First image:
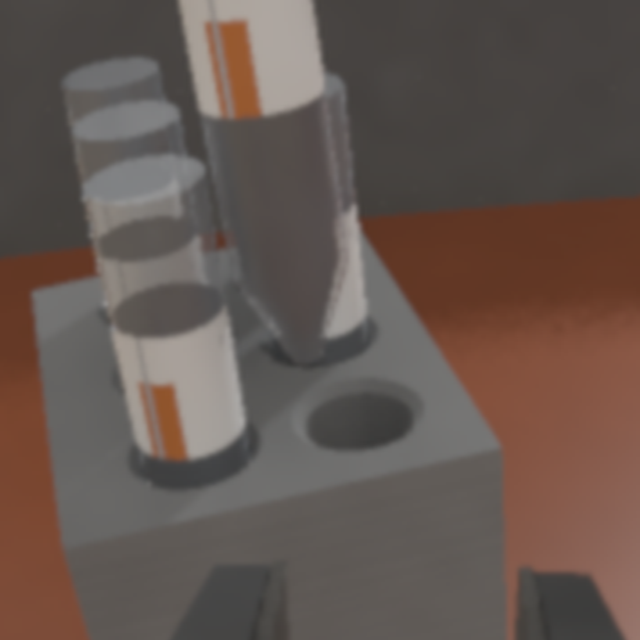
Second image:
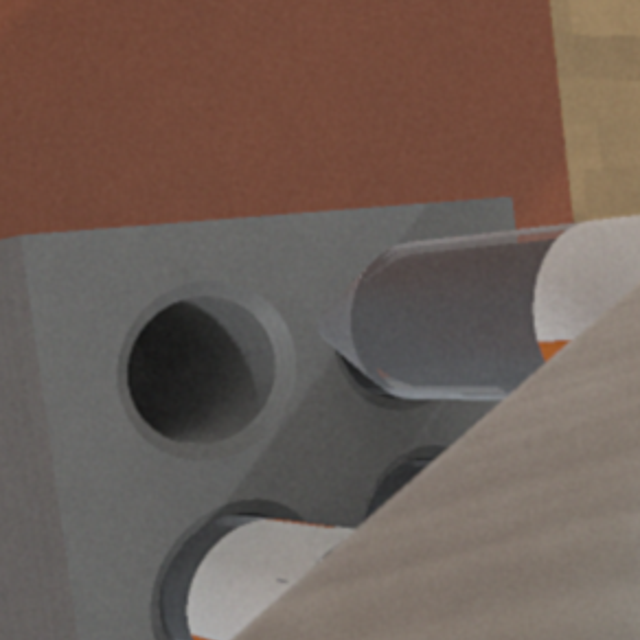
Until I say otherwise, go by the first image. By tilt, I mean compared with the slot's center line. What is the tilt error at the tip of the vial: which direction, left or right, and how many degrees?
Right, 2.4°

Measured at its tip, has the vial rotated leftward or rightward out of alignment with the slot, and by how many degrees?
Rightward, 2.4°

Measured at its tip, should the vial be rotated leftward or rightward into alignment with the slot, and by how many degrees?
Leftward, 2.4°

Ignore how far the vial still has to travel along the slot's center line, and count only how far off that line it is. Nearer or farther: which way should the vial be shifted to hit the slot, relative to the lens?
Farther

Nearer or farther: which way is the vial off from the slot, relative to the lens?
Nearer

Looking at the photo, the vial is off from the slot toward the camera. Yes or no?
Yes

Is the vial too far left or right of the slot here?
left

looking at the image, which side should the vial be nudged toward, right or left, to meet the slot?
right

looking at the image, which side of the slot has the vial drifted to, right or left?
left
